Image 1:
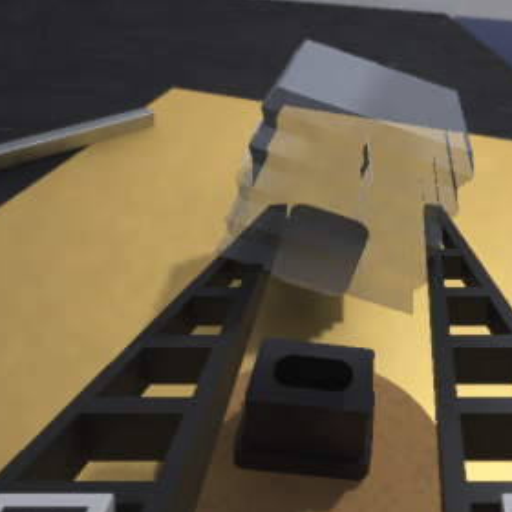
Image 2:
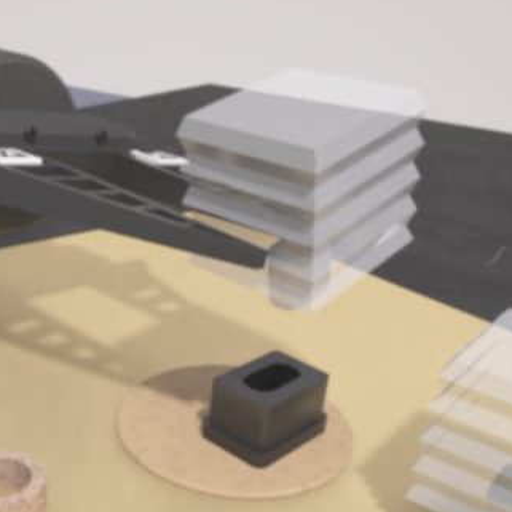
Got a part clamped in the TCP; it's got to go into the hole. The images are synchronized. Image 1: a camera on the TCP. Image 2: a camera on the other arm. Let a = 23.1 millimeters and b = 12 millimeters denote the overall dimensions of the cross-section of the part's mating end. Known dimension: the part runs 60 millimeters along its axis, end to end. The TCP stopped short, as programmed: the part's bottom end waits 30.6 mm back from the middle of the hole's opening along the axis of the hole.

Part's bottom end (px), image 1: [310, 276]
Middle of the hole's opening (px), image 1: [313, 372]
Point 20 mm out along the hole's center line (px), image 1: [319, 315]
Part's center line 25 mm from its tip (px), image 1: [337, 202]
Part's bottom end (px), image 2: [299, 293]
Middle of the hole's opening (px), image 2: [272, 377]
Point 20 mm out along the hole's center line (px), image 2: [280, 323]
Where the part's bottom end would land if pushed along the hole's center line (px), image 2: [286, 376]
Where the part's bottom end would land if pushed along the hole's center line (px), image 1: [301, 363]

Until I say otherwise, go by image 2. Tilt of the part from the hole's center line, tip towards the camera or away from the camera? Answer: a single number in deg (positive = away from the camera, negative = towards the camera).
10

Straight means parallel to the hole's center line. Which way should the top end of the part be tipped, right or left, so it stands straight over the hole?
It should be tipped right.

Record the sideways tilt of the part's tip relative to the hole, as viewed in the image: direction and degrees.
Right, 7°

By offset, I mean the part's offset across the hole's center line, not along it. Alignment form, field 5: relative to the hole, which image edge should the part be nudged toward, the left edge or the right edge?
Left edge

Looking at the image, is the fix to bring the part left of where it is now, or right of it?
The fix is to bring it left.

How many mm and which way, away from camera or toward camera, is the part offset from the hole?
2 mm away from the camera.

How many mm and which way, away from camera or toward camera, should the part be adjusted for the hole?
2 mm toward the camera.
